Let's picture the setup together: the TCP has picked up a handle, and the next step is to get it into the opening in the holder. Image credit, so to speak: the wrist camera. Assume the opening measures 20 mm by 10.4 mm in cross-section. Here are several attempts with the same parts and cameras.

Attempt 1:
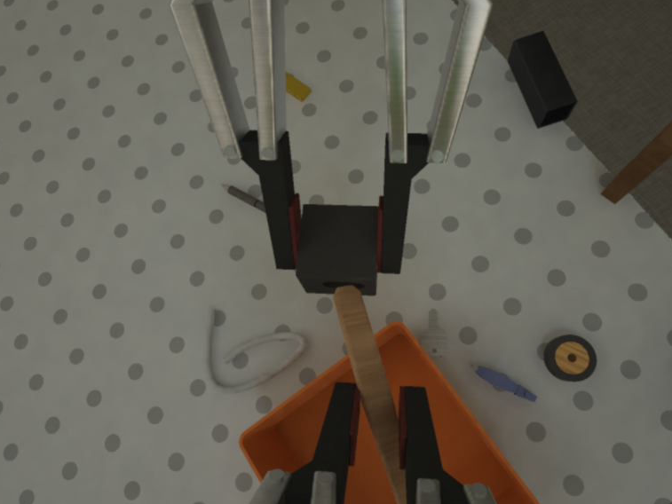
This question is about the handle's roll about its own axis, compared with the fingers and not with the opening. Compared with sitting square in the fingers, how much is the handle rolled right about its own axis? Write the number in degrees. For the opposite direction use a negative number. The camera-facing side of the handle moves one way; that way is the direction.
20

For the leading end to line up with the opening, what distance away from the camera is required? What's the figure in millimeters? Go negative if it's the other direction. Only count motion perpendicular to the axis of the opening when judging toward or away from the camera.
2

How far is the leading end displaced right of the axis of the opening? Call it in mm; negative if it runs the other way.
0

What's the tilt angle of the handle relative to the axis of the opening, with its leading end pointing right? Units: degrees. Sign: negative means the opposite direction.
-19

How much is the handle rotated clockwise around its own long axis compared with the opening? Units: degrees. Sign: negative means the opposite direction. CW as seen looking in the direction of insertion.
20

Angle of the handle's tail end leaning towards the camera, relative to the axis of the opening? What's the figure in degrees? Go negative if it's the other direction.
3

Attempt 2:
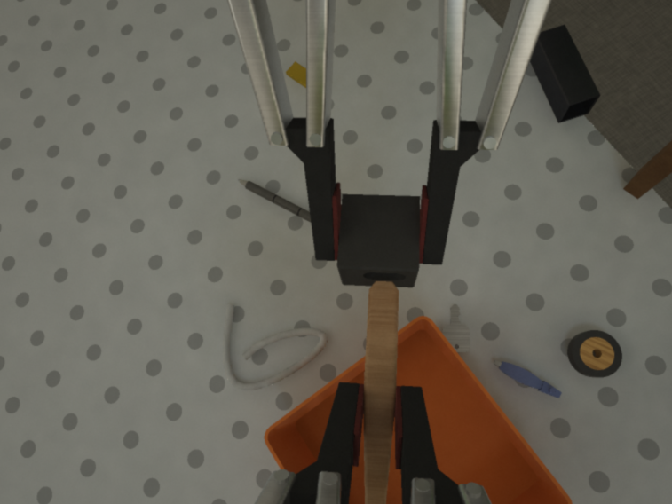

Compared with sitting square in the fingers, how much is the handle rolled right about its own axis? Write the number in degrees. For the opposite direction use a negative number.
0

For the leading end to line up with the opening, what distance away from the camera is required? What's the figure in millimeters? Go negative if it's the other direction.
0

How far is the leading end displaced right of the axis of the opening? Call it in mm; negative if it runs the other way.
0

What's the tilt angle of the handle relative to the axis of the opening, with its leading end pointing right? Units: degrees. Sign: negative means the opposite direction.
0

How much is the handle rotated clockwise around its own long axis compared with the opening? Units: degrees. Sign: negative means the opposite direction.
0

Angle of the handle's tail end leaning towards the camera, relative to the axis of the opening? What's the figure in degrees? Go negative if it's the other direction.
0

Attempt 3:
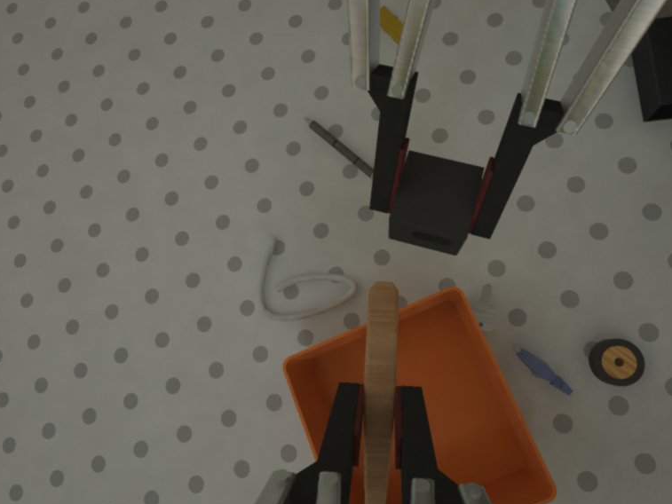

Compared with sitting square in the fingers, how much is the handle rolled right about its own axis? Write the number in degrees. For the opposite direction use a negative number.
4

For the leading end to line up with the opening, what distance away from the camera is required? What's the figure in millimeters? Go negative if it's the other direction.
2

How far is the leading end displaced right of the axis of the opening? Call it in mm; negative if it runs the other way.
-16

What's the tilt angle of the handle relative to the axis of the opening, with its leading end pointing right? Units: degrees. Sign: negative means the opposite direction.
-13

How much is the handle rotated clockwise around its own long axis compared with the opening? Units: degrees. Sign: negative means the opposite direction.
4

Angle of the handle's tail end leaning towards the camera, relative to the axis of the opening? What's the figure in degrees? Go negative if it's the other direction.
5

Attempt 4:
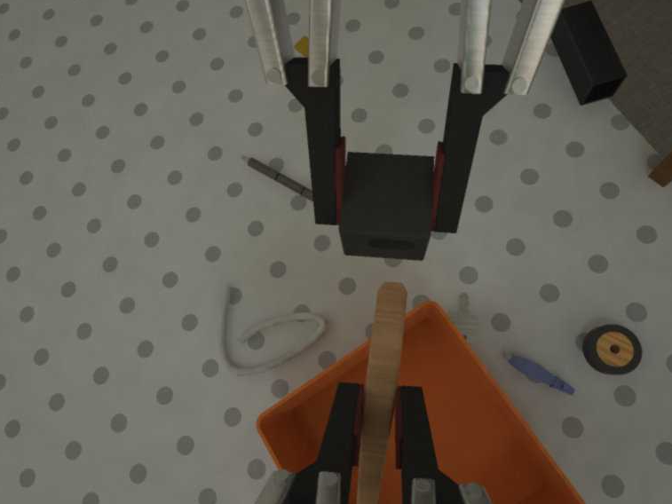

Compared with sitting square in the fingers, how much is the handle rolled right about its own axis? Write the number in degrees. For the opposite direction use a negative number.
-7

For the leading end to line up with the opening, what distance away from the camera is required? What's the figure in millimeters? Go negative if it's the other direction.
-24

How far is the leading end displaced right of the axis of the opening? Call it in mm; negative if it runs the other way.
2

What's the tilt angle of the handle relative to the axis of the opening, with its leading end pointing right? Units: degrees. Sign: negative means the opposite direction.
3

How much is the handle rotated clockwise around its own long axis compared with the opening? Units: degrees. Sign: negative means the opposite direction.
-7

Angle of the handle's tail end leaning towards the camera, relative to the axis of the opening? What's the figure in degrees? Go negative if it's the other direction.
0

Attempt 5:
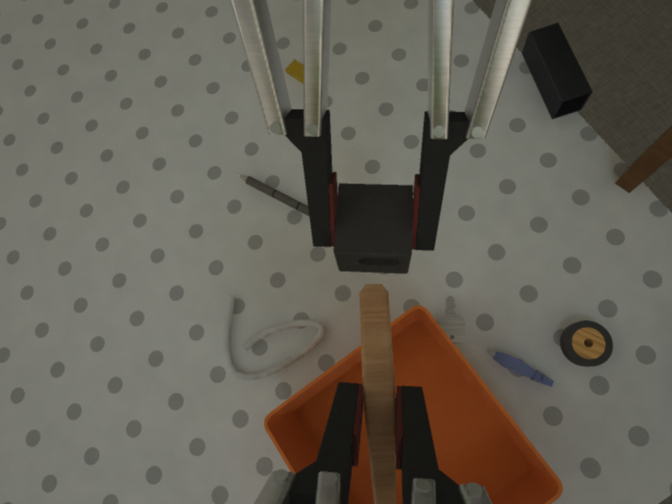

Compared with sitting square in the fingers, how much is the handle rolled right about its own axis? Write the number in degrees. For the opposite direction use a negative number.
3

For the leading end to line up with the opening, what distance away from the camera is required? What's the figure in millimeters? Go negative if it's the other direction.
1

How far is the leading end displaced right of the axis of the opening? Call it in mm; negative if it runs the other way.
-2

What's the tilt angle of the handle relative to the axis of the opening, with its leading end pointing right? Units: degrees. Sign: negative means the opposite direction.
-5

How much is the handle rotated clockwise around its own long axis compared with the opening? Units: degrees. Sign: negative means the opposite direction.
3

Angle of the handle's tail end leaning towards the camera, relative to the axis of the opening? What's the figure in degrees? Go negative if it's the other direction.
6

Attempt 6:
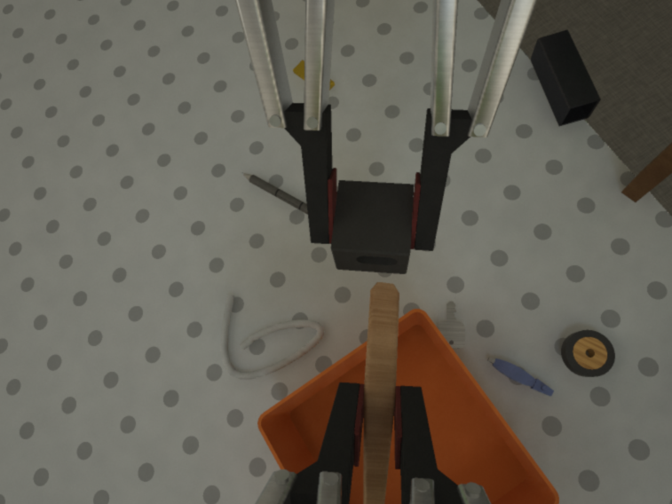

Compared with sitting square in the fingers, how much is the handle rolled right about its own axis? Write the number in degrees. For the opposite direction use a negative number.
13

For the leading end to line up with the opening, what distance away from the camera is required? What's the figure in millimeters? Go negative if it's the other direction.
0

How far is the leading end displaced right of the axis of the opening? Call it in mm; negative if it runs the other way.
5

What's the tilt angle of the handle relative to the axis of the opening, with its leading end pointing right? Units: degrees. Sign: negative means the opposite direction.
-1

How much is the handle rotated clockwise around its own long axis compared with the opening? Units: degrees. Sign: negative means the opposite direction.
13

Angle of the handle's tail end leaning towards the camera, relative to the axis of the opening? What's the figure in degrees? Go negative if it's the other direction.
2

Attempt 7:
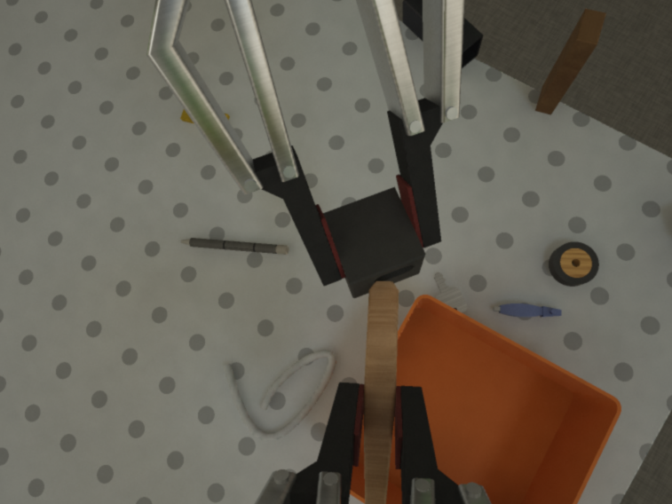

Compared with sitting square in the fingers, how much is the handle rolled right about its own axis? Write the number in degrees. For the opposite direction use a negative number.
-8

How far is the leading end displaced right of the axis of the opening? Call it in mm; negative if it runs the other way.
-6

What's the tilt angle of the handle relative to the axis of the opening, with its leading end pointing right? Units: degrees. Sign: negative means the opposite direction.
24

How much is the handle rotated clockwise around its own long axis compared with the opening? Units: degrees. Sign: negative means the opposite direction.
-7

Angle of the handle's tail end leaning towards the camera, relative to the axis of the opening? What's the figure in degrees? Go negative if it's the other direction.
5

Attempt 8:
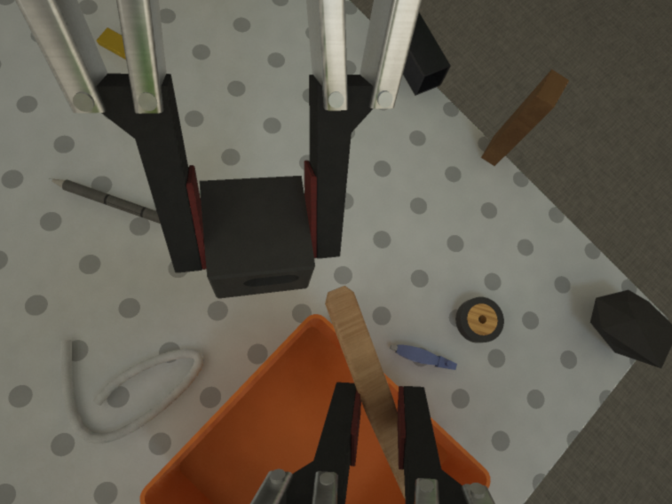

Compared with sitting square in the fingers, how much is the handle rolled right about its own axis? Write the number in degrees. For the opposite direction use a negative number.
31

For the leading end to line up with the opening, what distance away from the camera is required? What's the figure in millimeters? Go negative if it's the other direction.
-21

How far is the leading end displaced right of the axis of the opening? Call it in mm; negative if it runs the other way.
24

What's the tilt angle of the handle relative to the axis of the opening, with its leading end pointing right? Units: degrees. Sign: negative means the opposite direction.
-12

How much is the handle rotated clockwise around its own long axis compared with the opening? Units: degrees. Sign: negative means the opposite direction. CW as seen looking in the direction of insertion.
10

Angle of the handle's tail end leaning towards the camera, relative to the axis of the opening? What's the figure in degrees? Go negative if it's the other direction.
-16
